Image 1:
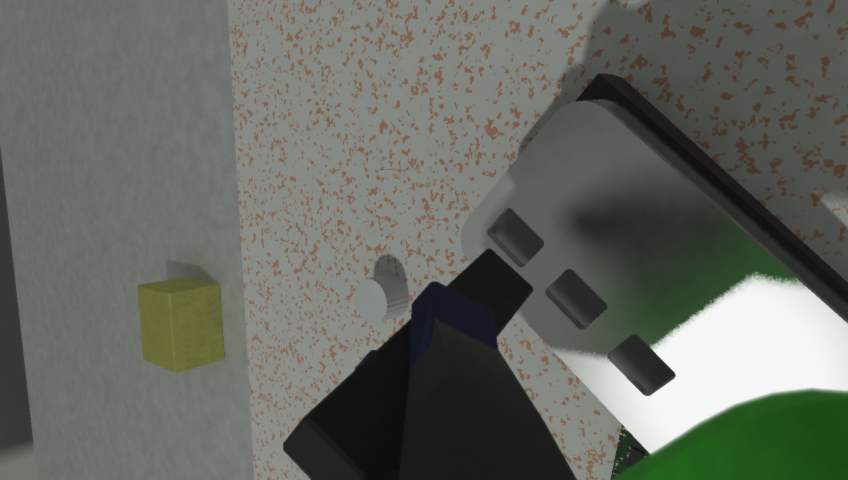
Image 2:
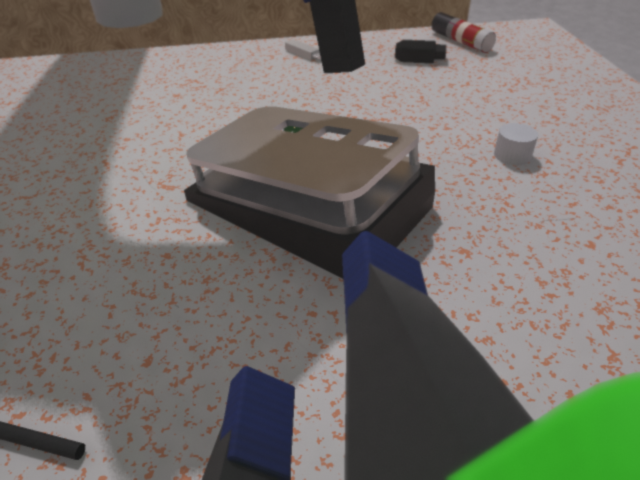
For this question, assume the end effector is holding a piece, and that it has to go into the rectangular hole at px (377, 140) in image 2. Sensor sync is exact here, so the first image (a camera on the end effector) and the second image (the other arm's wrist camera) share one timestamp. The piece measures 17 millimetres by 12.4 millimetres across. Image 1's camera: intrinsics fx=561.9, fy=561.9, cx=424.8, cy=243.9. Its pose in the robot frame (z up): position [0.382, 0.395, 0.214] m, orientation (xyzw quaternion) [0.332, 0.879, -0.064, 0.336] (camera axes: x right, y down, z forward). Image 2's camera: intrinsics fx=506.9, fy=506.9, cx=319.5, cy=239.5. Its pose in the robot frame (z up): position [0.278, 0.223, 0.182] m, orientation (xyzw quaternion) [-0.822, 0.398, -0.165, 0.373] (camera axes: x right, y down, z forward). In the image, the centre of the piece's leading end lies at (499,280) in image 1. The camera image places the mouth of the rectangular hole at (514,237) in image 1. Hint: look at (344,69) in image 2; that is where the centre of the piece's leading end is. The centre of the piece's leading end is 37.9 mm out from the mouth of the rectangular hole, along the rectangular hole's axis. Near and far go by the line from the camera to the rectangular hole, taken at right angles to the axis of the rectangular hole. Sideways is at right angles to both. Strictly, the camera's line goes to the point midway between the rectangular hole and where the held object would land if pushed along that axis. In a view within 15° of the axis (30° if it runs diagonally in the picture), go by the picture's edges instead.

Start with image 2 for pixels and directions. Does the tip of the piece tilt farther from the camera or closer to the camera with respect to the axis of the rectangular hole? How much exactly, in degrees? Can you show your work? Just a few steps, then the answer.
Tip at (344,69)
20 mm back along its center line: (336,24)
If it were straight, that would be at (339,25)
The difference has a component of 1.5 px farther from the camera
At about 0.57 px/mm, that's 1.5 / 0.57 = 2.6 mm
Its rear end leans asin(2.6 / 20) = 7° that way, so its tip points closer to the camera
Answer: 7° closer
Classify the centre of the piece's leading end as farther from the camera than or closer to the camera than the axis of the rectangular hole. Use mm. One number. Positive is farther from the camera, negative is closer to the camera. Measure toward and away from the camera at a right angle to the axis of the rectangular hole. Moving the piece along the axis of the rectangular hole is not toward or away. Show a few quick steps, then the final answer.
Image 2: tip at (344,69), rectangular hole at (377,140)
Image 1: tip at (499,280), rectangular hole at (514,237)
Let g be the gap along the axis, d the offset away from image 2's camera, and s the offset to the right in image 2
s ≈ -12.1 mm
In image 2 it looks 34.6 mm out along the axis: 0.9 g + 0.44 d + 0.01 s = 34.6
In image 1 it looks 8.5 mm across the axis (down is positive): 0.79 d - 0.61 s = 8.5
Solving: g = 37.9 mm, d = 1.4 mm
Answer: 1.4
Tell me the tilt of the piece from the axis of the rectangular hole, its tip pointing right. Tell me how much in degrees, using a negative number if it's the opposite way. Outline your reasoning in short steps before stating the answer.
Tip at (344,69)
20 mm back along its center line: (336,24)
If it were straight, that would be at (339,25)
The difference has a component of 2.5 px left
At about 2.23 px/mm, that's 2.5 / 2.23 = 1.1 mm
Its rear end leans asin(1.1 / 20) = 3° that way, so its tip points right
Answer: 3
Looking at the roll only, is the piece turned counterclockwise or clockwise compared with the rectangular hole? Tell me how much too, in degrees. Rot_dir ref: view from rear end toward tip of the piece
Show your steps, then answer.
Across its tip, its midline runs from (331,70) to (358,68)
Matched to the rectangular hole, that would run from (331,70) to (358,68)
So it's rolled about 0°
Answer: 0°
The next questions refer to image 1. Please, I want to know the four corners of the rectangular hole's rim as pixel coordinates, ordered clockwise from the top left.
(508,205), (546,243), (521,269), (485,232)
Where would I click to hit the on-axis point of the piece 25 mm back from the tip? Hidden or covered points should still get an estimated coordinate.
(460,322)
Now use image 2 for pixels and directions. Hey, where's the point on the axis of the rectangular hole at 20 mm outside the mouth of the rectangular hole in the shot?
(374,103)
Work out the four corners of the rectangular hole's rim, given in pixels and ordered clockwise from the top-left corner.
(355,143), (369,132), (400,137), (386,149)
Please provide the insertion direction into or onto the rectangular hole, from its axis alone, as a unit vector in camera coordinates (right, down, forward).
[0.15, 0.80, 0.59]
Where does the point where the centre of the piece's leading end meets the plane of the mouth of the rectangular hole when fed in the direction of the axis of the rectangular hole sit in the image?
(353,142)
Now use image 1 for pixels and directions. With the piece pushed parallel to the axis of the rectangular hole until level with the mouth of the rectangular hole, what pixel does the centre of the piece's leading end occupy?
(547,248)
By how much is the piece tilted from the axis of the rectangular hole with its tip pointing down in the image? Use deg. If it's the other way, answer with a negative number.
-8
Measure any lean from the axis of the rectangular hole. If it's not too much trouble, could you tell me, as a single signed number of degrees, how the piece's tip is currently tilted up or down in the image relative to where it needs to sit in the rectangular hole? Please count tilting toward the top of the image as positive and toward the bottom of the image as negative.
+8°
